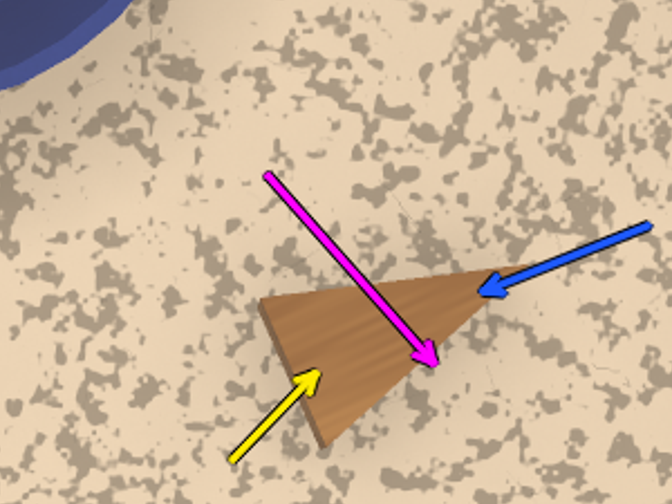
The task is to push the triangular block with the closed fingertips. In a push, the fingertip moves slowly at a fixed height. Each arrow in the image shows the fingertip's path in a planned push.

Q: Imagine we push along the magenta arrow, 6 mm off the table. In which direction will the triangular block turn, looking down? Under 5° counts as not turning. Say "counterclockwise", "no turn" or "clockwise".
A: clockwise
